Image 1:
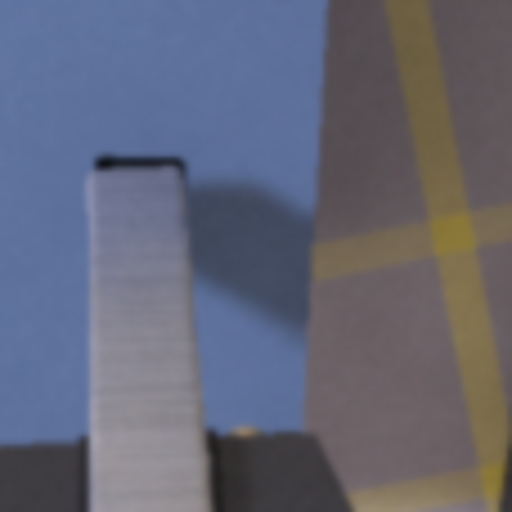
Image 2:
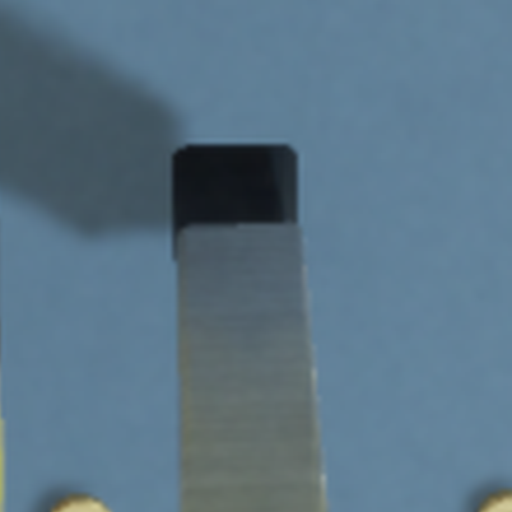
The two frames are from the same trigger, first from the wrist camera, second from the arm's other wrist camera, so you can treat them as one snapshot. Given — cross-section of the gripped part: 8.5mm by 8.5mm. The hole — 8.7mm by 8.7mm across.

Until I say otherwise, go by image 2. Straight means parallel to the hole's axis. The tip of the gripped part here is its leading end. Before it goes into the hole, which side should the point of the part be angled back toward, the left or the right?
It should be angled back toward the left.
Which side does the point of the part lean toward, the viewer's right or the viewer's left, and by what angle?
The viewer's right, 3°
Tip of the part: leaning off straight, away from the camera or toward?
Toward
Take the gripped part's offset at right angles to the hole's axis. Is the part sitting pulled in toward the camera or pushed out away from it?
Pushed out away from the camera, 2.7 mm.
